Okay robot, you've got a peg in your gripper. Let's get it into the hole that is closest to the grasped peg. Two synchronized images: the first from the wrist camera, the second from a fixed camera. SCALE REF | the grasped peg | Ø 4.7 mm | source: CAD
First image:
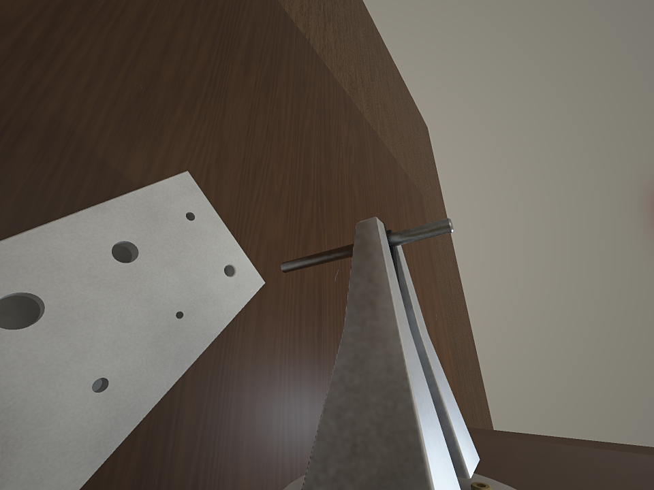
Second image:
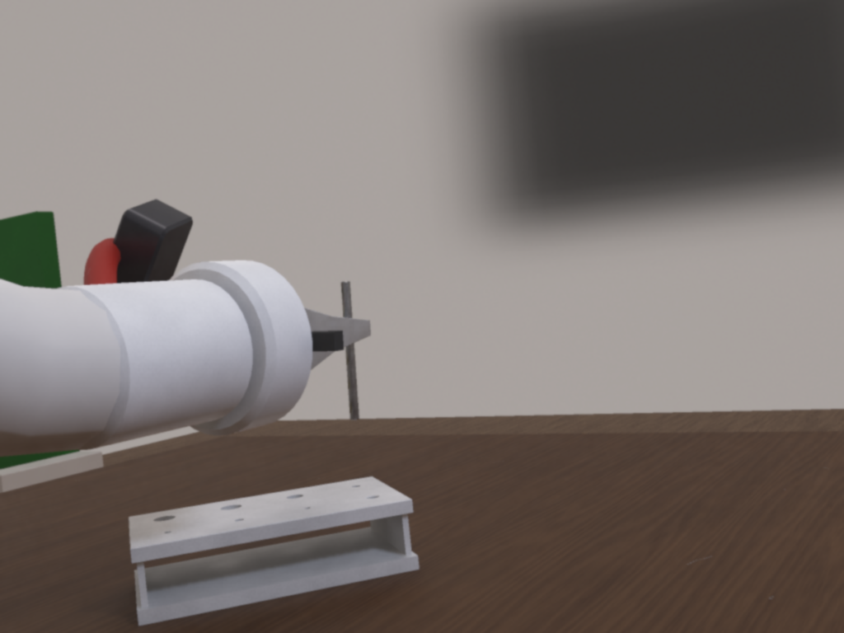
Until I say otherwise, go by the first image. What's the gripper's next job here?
Tilt the peg's rear end 2° toward the camera, pivoting on its tip. Move the peg 6.4 mm up in the image and 3.8 mm away from the camera. Then guide it straight in.
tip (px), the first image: (283, 267)
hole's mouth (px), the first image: (230, 270)
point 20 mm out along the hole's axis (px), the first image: (254, 262)
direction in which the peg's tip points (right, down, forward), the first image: [-0.83, 0.23, 0.51]
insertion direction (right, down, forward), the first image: [-0.80, 0.25, 0.55]
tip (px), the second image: (354, 419)
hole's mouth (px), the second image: (372, 496)
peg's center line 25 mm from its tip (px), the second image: (351, 369)
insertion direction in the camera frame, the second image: [0.10, 0.99, 0.02]
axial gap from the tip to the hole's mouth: 40.9 mm
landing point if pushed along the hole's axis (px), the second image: (363, 500)
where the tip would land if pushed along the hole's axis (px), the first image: (227, 284)
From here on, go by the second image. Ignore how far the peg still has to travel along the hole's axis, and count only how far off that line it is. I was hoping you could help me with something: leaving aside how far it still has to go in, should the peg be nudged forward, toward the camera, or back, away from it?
back
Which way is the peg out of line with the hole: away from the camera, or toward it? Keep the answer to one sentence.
It is out of line toward the camera.
